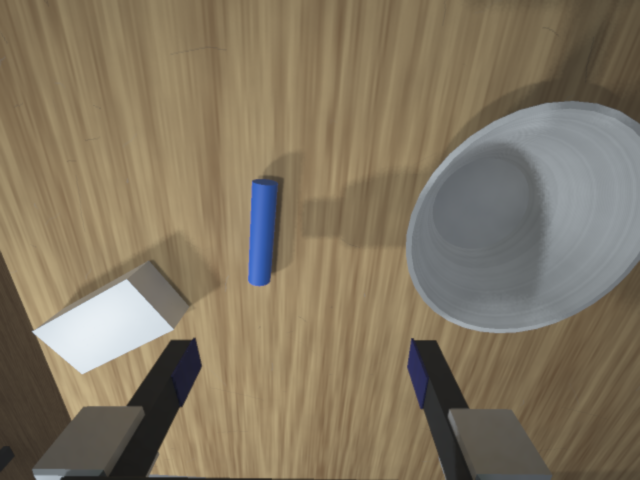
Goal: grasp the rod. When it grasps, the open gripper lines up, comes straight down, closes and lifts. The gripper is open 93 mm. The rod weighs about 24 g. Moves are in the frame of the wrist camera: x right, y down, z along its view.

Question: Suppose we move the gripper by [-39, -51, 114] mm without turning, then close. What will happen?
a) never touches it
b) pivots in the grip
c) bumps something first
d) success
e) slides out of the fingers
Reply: d

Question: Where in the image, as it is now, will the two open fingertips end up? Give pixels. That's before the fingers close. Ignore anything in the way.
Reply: [209, 238] and [320, 238]
